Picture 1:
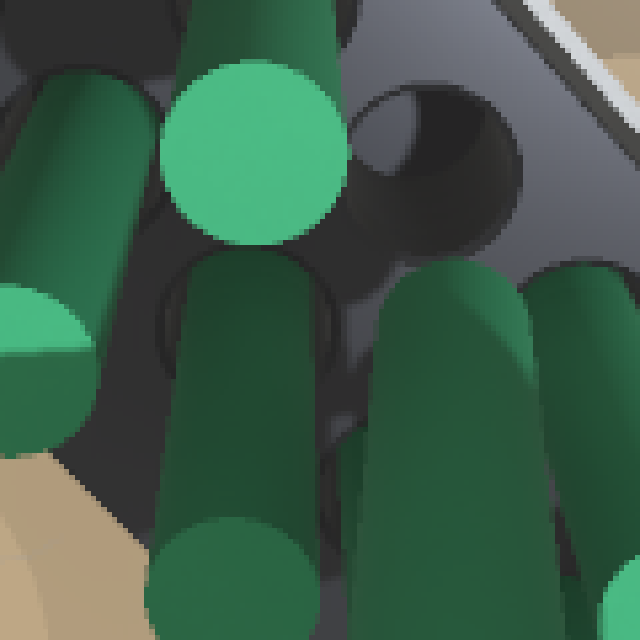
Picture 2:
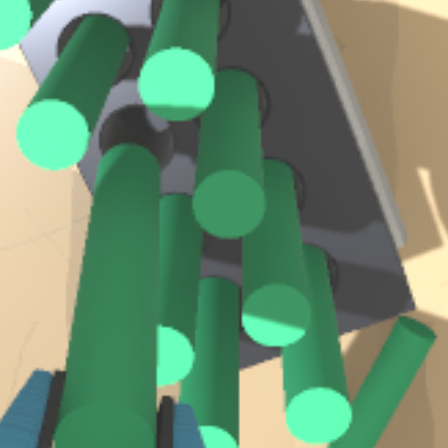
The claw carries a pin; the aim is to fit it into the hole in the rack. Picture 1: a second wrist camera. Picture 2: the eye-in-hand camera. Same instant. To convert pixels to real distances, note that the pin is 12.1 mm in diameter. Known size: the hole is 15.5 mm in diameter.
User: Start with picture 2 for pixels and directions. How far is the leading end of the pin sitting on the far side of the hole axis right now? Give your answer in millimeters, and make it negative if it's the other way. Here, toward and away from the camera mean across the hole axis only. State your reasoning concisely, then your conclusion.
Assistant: Picture 2: tip at (128, 173), hole at (137, 141)
Picture 1: tip at (453, 333), hole at (427, 175)
Let g be the gap along the axis, d the offset away from picture 2's camera, and s the offset to the right in picture 2
s ≈ 0.0 mm
In picture 2 it looks 6.4 mm out along the axis: 0.32 g + 0.95 d = 6.4
In picture 1 it looks 12.4 mm out along the axis: 0.25 g - 0.95 d - 0.17 s = 12.4
Solving: g = 33.0 mm, d = -4.4 mm
Answer: -4.4

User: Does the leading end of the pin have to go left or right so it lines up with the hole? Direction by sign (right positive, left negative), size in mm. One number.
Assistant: 0.0
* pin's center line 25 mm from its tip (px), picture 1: (454, 448)
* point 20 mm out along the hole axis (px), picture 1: (440, 235)
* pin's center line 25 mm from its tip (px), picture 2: (124, 225)
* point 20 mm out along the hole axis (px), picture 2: (129, 171)
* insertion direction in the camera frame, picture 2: [0.10, -0.43, 0.90]
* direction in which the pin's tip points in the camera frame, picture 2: [0.04, -0.45, 0.89]
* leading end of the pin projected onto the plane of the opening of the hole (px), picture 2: (142, 123)
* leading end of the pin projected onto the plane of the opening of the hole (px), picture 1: (429, 222)
